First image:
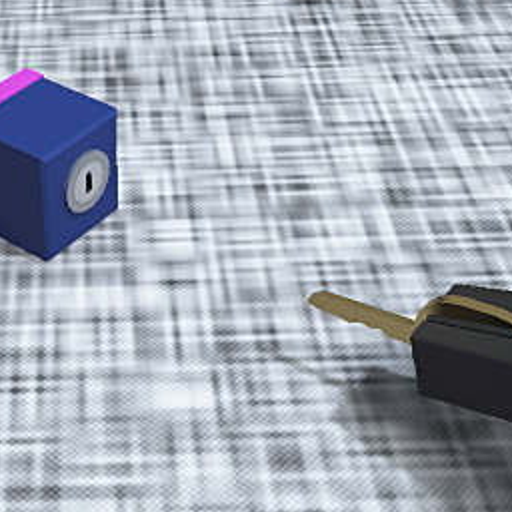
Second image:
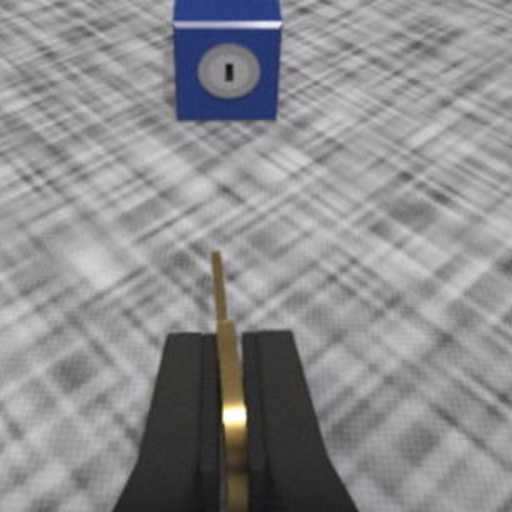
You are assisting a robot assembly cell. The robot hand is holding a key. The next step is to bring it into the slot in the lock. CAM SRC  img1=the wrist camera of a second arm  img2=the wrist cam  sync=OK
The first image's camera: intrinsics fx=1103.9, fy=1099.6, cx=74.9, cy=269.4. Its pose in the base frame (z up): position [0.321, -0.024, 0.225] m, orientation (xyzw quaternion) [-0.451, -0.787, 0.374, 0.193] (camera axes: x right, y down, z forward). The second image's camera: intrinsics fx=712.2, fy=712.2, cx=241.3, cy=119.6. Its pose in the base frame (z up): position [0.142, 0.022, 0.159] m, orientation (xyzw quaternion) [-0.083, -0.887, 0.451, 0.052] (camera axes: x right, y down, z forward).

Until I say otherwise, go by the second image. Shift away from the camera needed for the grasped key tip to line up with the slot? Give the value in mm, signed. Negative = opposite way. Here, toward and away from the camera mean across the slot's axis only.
0
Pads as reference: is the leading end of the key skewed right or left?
left
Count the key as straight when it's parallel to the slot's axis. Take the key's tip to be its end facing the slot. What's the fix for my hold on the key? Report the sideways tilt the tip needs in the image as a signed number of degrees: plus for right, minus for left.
4°
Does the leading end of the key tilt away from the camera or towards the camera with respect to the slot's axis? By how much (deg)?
away, 5 degrees
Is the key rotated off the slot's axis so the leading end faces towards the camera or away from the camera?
away
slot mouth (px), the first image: (88, 182)
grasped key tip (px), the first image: (310, 298)
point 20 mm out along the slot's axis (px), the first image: (145, 208)
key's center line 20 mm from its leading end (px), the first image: (388, 324)
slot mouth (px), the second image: (229, 72)
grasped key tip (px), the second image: (215, 253)
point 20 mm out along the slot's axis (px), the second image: (230, 111)
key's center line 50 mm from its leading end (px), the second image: (236, 470)
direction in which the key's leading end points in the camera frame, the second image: [-0.10, -0.51, 0.86]
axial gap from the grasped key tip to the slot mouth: 73 mm
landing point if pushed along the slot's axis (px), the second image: (214, 71)
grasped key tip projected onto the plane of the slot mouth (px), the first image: (78, 188)
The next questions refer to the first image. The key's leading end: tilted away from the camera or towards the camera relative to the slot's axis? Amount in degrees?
away, 1 degree
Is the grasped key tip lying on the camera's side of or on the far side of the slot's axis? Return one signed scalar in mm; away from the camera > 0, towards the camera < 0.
-3
